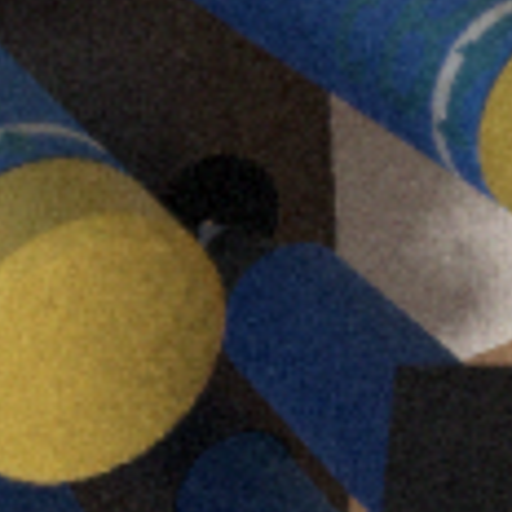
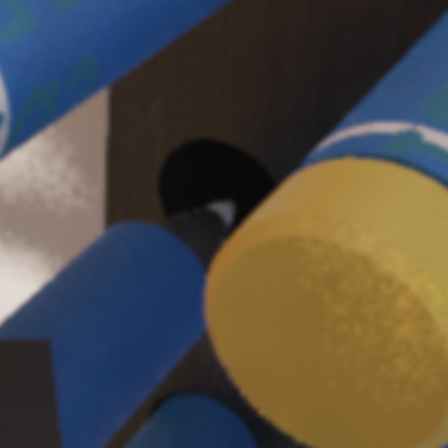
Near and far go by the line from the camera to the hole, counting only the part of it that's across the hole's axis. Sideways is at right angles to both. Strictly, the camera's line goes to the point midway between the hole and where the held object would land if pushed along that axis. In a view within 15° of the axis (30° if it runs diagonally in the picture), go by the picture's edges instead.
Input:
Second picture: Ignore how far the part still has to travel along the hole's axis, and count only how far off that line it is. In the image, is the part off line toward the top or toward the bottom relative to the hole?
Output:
Toward the bottom

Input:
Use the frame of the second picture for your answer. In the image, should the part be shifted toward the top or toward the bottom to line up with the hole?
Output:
Toward the top

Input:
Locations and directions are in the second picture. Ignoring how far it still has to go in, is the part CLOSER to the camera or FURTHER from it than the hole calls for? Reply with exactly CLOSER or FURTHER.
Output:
CLOSER
